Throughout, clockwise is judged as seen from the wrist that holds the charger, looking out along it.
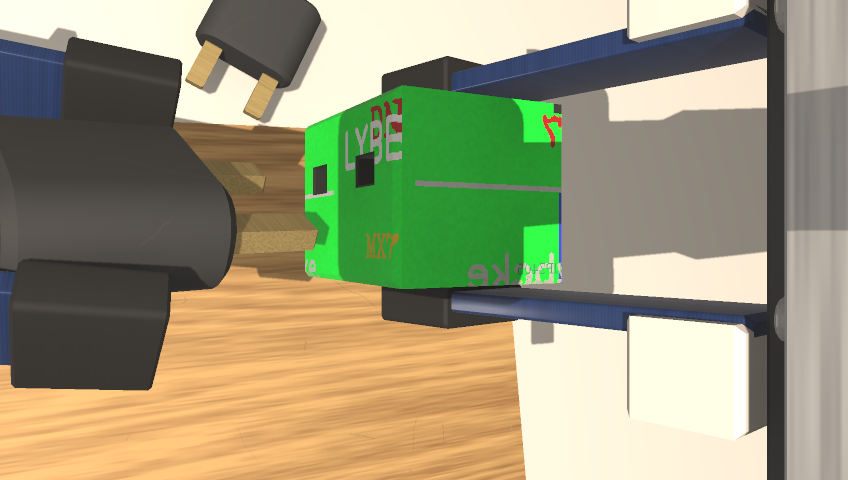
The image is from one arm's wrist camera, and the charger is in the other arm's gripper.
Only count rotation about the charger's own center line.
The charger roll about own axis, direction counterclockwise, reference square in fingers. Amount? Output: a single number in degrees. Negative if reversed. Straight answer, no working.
23
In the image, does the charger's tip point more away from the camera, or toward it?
away
